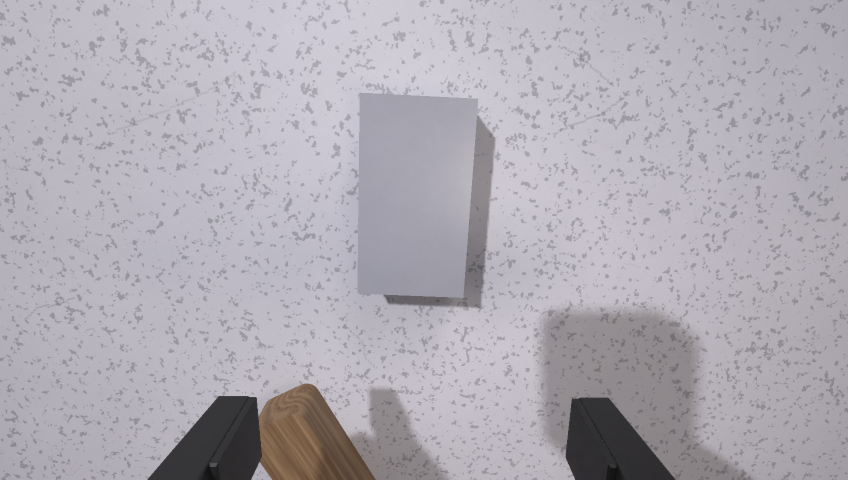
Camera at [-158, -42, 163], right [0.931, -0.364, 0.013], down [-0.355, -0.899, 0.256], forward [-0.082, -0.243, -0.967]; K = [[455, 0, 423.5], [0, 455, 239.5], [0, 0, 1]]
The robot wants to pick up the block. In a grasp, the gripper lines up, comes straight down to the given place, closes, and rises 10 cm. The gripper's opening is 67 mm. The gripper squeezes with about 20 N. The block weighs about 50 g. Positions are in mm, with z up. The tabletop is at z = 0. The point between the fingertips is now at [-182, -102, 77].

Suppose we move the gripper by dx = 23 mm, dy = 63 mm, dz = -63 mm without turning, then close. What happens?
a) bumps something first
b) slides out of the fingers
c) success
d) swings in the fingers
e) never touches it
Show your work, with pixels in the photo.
Open fingertips: [303, 110] and [517, 113]
Their height above the table: 14 mm
Way in: clear.
The fingers overlap it by 12 mm from their tips.
Width at the pads: 33 mm
Once gripped, the pads press on it head-on.
Weight: about 50 g
Center of mass: [414, 194], 27 mm horizontally from the middle of where it's gripped
The pads can hold that.
Answer: c
